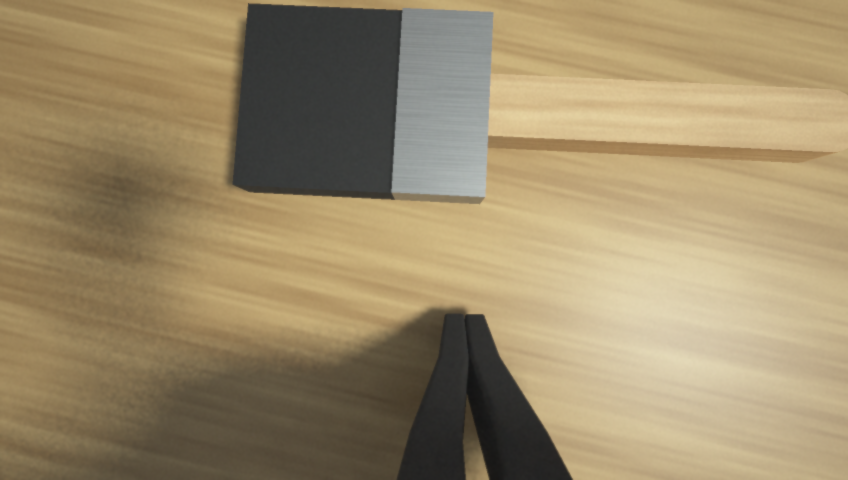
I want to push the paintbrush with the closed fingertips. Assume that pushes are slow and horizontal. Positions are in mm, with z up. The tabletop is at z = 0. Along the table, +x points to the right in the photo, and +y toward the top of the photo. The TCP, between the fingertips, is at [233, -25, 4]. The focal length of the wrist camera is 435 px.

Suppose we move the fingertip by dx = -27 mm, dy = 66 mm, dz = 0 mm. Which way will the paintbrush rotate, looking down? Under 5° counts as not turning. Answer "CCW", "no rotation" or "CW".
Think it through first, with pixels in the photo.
The push goes from [463, 335] to [371, 113].
In the photo, it goes mostly up.
The center of mass is at [473, 111].
The push's line passes left of the center of mass.
Pushing up, left of the center of mass, turns it clockwise.
Answer: CW
